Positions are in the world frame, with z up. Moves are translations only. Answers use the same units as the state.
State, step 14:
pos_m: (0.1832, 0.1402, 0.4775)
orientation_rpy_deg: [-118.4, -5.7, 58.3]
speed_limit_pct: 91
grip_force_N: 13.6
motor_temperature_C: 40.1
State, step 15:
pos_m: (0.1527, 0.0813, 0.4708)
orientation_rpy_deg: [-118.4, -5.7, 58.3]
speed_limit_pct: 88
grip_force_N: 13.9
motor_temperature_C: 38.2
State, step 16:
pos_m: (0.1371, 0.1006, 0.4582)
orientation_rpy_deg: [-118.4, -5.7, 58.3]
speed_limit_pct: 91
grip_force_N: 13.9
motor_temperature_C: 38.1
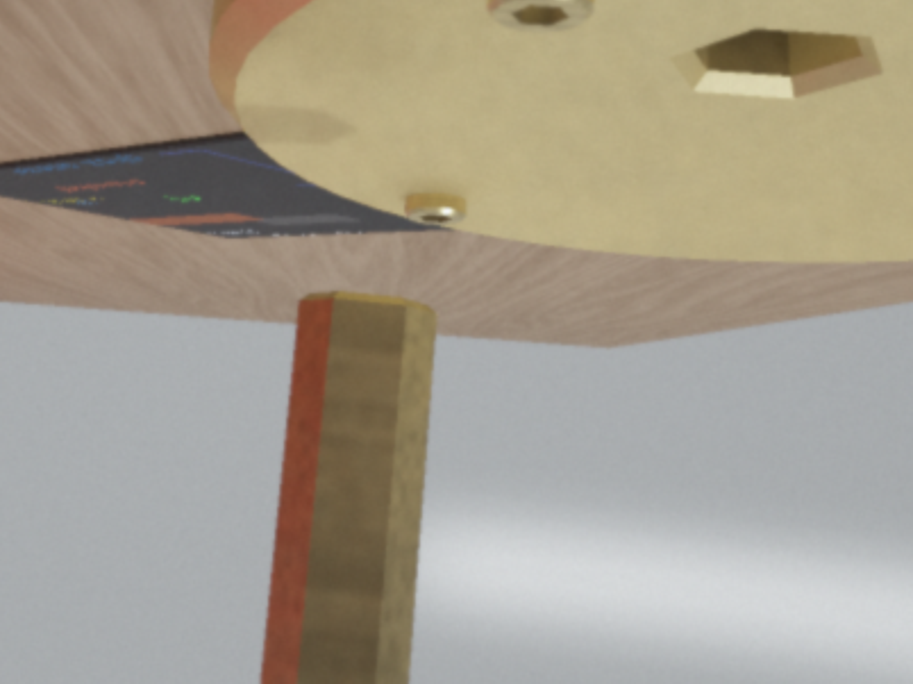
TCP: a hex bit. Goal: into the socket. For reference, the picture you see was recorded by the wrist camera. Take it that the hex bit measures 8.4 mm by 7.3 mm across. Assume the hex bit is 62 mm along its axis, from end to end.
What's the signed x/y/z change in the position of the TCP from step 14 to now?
(-0.0461, -0.0396, -0.0193)
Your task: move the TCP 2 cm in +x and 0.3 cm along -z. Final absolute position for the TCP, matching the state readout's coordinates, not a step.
(0.1571, 0.1006, 0.4552)
